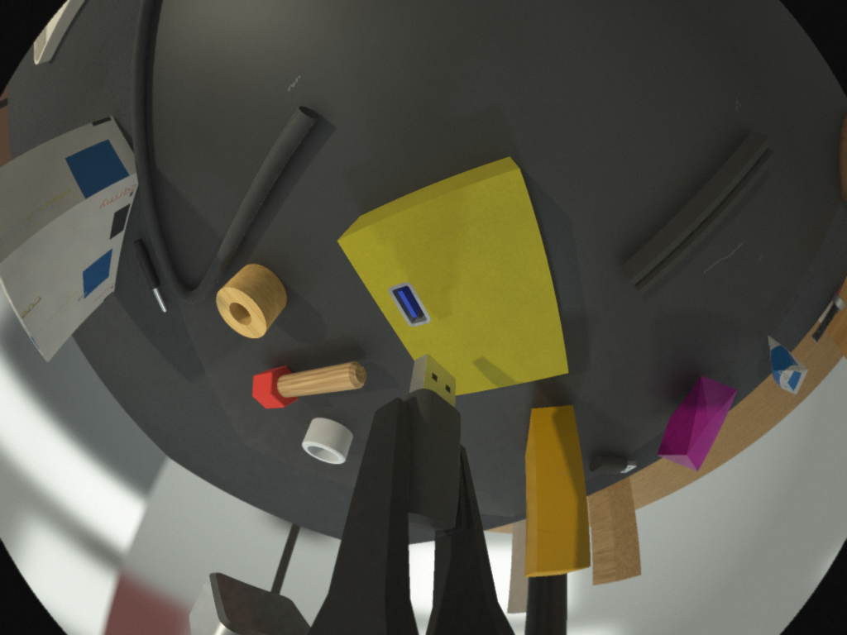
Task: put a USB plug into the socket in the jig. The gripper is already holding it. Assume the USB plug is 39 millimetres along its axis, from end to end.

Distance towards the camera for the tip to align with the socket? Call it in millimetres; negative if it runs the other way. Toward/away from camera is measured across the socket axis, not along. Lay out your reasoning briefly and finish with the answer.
Tip at [435, 369], socket at [409, 305]
Gap along the axis ≈ 14.3 mm
Pushed straight in, it lands at [441, 333]
Its miss has a component of 19.9 px away from the camera
Scale that way ≈ 2.66 px/mm
Offset = 19.9 / 2.66 = 7.5 mm
=> +7.5
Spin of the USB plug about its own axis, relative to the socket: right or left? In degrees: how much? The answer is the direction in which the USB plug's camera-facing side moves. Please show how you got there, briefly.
Across its tip, its midline runs from [429, 372] to [442, 366]
Matched to the socket, that would run from [427, 371] to [443, 367]
So it's rolled about 15° left
=> Left, 15°
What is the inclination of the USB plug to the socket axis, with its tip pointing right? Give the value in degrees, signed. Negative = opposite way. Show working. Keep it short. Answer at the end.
Tip at [435, 369]
30 mm back along its center line: [425, 478]
If it were straight, that would be at [417, 479]
The difference has a component of 7.3 px right
At about 5.0 px/mm, that's 7.3 / 5.0 = 1.5 mm
Its tail end leans asin(1.5 / 30) = 3° that way, so its tip points left
=> -3
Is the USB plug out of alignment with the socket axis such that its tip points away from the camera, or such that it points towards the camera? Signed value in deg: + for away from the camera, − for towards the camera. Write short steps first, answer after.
Tip at [435, 369]
30 mm back along its center line: [425, 478]
If it were straight, that would be at [417, 479]
The difference has a component of 2.0 px towards the camera
At about 1.66 px/mm, that's 2.0 / 1.66 = 1.2 mm
Its tail end leans asin(1.2 / 30) = 2° that way, so its tip points away from the camera
=> +2
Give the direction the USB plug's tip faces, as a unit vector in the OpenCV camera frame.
[0.10, -0.61, 0.79]
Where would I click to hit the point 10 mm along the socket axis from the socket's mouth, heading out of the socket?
[402, 329]
